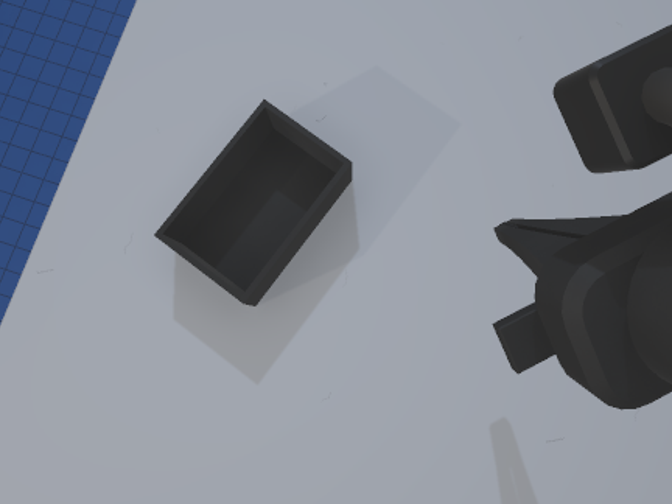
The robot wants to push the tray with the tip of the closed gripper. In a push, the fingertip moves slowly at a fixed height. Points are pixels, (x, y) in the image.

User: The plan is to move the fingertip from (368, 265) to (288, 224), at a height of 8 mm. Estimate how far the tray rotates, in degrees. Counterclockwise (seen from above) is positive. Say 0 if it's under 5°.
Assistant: 0

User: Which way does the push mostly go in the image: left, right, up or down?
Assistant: left
